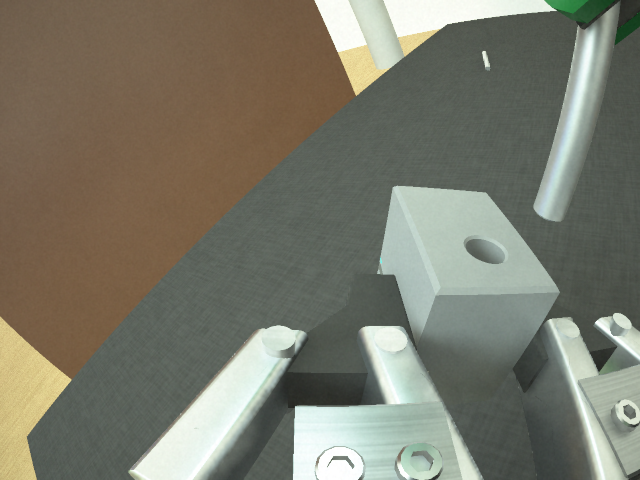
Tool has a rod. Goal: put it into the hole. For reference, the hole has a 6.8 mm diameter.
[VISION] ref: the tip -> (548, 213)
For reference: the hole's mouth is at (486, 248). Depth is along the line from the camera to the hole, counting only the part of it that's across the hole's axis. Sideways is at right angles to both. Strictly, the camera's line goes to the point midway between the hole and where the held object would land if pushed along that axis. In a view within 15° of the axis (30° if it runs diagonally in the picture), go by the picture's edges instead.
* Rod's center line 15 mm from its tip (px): (577, 120)
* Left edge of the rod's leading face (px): (532, 207)
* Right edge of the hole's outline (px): (505, 257)
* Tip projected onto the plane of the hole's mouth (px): (530, 255)
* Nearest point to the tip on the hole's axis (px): (501, 205)

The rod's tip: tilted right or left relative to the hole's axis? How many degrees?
1 degree right

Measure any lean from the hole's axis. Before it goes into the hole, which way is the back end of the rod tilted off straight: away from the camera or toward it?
The back end is tilted 2° toward the camera.
